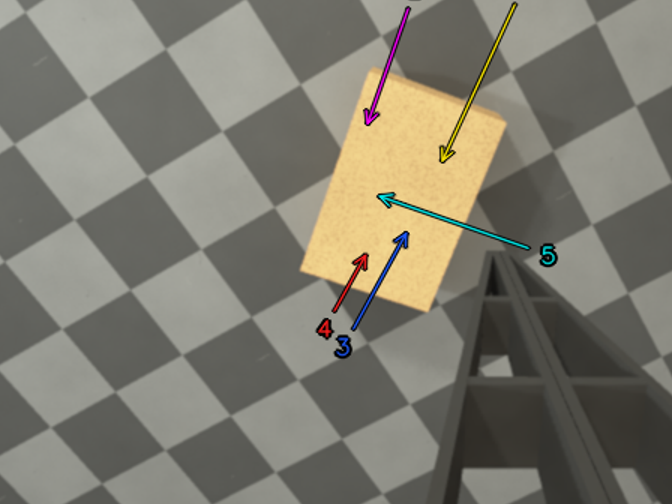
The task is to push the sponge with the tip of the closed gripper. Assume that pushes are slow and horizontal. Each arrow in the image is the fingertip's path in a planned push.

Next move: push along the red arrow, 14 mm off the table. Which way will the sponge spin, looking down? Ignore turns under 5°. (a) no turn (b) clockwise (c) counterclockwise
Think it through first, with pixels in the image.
The push goes from [334, 311] to [365, 255].
In the image, it goes mostly up.
The center of mass is at [400, 190].
The push's line passes through the center of mass.
Pushing up, through the center of mass, slides it with almost no turn.
Answer: a
